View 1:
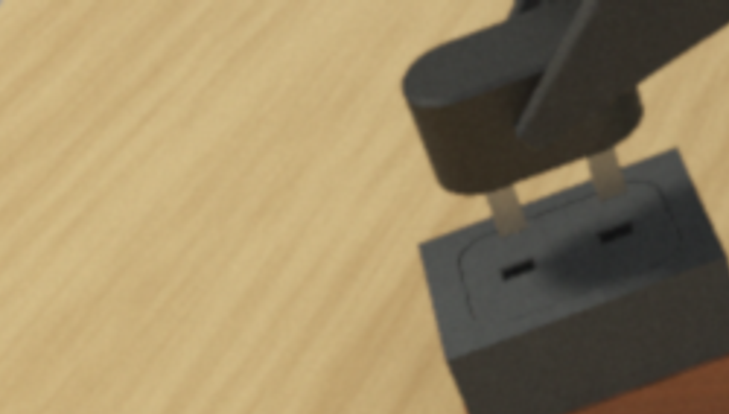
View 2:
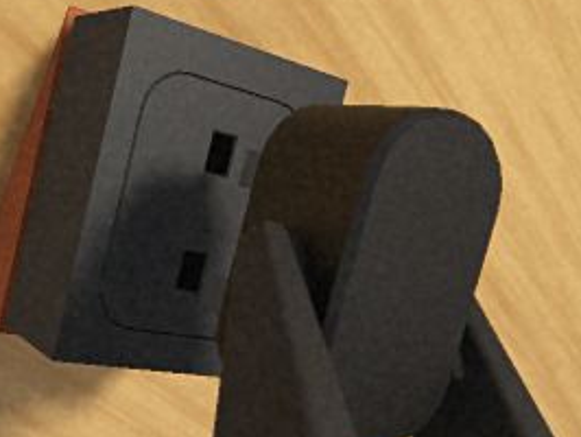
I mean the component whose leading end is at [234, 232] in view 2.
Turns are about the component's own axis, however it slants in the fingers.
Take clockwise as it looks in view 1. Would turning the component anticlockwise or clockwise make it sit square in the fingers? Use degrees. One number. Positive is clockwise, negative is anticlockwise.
0
